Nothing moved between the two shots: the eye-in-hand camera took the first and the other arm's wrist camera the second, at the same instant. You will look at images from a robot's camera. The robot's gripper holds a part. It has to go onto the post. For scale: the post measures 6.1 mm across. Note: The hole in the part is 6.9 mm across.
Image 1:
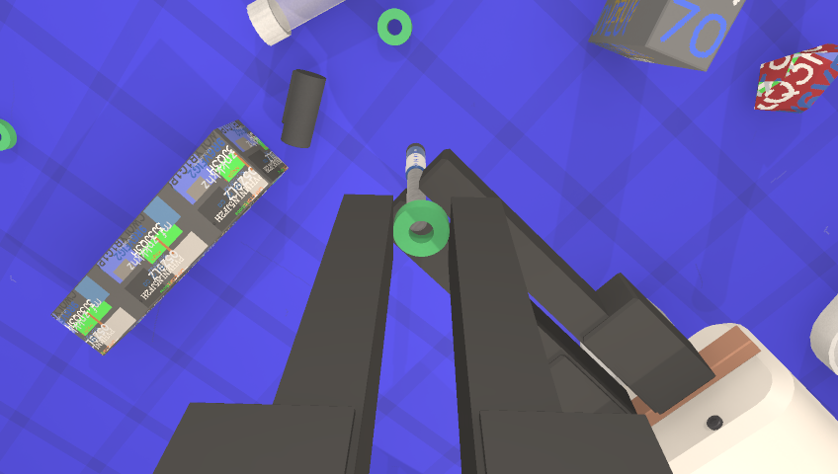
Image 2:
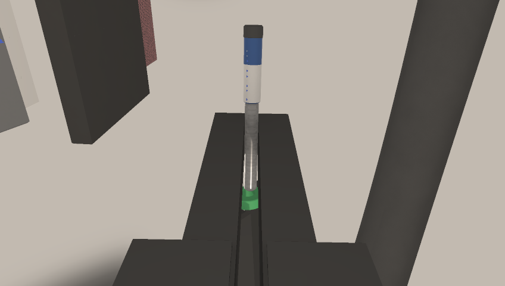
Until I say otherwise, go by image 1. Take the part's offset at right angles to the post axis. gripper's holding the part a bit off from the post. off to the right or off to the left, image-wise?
to the right
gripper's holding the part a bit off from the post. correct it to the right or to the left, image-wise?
to the left
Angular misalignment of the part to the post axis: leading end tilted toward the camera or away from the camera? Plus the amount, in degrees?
4° toward
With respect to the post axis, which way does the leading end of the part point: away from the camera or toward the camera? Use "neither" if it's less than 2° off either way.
Toward
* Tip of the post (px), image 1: (416, 222)
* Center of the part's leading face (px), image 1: (421, 224)
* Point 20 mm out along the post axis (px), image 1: (416, 253)
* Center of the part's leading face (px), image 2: (247, 193)
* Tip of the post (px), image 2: (250, 188)
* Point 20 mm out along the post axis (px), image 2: (249, 223)
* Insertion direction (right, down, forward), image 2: [0.02, -0.93, -0.37]
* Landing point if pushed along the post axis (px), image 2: (248, 189)
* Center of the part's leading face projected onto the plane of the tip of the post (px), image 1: (421, 221)
